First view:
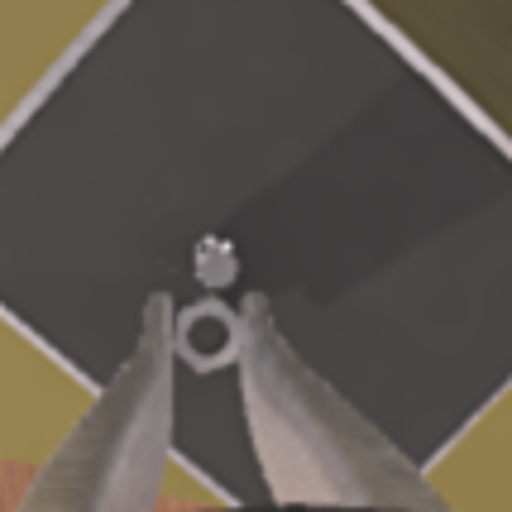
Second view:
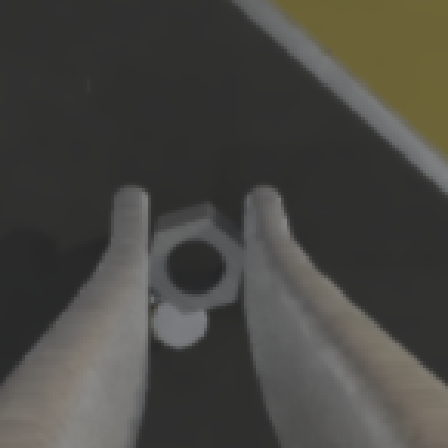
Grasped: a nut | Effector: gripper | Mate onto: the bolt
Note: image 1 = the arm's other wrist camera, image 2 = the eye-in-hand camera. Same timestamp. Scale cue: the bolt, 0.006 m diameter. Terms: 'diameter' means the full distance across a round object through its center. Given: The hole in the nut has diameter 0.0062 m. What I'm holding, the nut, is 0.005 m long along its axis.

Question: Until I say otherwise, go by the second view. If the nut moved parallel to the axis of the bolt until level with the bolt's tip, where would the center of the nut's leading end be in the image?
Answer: (196, 245)
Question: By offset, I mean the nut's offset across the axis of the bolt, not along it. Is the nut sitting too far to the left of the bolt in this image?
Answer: No
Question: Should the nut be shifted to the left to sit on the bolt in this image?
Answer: Yes
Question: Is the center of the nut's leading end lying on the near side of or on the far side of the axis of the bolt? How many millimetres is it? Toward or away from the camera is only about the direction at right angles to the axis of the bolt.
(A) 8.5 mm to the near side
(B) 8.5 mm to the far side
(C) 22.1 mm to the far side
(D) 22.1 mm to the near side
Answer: A
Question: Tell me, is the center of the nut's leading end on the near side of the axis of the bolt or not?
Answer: yes
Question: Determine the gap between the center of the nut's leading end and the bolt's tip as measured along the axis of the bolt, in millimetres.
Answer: 1.3 mm
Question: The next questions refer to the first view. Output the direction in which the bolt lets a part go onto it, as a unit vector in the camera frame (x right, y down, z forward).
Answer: [0.00, -0.28, 0.96]
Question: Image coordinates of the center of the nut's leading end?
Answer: (205, 329)
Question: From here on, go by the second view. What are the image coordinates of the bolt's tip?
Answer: (179, 323)
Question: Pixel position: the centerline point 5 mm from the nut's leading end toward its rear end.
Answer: (195, 266)
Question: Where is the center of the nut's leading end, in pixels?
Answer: (197, 249)
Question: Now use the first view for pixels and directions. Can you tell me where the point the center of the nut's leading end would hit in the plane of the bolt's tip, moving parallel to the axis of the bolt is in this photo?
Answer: (204, 326)
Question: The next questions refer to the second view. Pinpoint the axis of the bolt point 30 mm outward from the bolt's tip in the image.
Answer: (185, 427)
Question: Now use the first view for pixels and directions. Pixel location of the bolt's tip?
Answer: (217, 269)
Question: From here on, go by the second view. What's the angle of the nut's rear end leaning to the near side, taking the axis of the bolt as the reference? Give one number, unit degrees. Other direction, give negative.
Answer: -5
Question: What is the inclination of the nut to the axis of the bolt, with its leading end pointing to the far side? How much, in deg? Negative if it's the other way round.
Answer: -5
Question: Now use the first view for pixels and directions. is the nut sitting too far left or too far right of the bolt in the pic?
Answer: too far left
